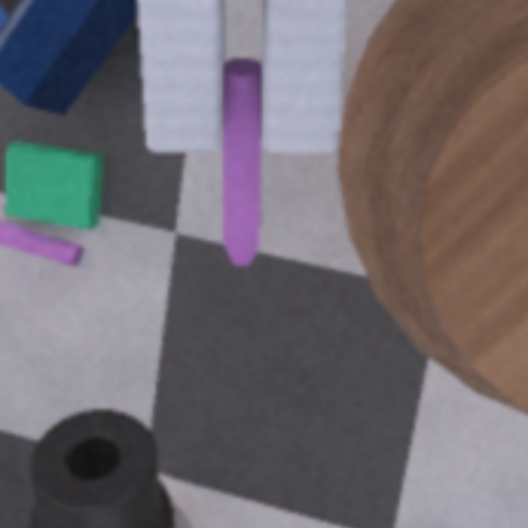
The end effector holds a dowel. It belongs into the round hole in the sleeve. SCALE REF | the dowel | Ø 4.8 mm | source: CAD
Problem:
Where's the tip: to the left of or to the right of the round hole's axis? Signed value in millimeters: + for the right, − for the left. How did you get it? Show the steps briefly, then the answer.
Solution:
Tip at (241, 260), round hole at (93, 455)
Gap along the axis ≈ 5.3 mm
Pushed straight in, it lands at (241, 289)
Its miss has a component of 153.9 px to the right
Scale that way ≈ 8.11 px/mm
Offset = 153.9 / 8.11 = 19.0 mm
So: 19.0
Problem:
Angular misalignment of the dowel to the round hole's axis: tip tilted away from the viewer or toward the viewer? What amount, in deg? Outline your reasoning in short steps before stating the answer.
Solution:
If it were straight, the dowel would be seen about 49° from end-on
It's seen about 52° from end-on
Its back end leans 52 - 49 = 3° away from the viewer, so its tip points toward the viewer
So: 3° toward
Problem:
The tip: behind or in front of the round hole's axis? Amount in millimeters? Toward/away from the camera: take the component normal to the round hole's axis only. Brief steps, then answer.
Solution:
Tip at (241, 260), round hole at (93, 455)
Gap along the axis ≈ 5.3 mm
Pushed straight in, it lands at (241, 289)
Its miss has a component of 154.1 px away from the viewer
Scale that way ≈ 5.97 px/mm
Offset = 154.1 / 5.97 = 25.8 mm
So: 25.8 mm behind
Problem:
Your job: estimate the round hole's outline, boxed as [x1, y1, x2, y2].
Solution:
[67, 434, 120, 477]
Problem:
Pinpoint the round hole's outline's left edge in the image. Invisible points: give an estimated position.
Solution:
(67, 458)
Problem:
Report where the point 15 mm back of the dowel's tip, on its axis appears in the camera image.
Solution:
(242, 164)
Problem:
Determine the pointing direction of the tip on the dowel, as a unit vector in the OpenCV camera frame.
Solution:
[-0.02, 0.85, 0.53]
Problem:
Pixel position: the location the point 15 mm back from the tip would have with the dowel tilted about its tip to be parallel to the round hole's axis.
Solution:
(242, 168)
